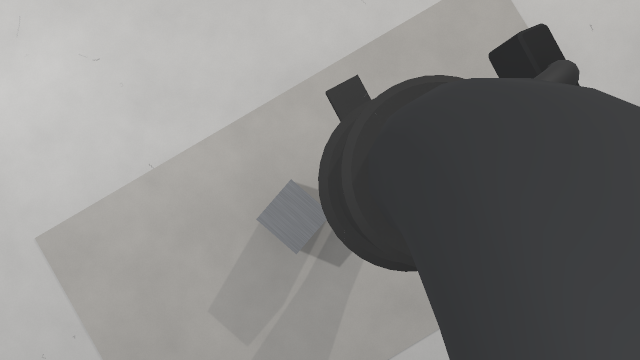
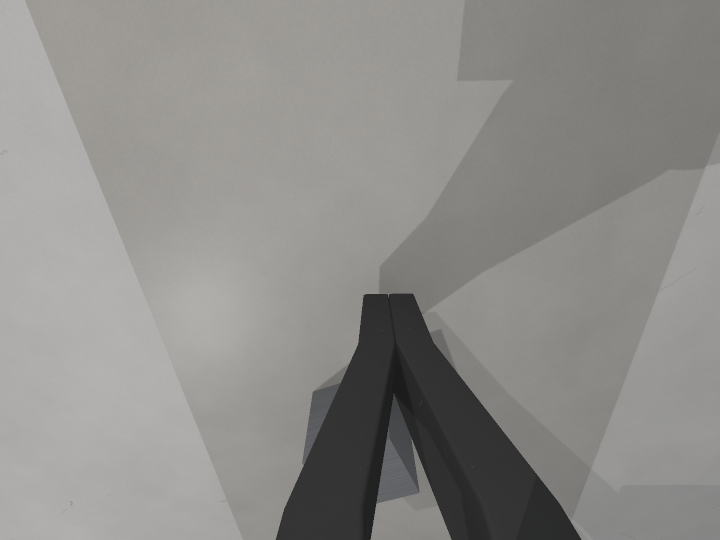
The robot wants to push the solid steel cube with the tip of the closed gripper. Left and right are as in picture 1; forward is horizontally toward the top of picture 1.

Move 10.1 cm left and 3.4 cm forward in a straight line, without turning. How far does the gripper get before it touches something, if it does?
About 4.6 cm
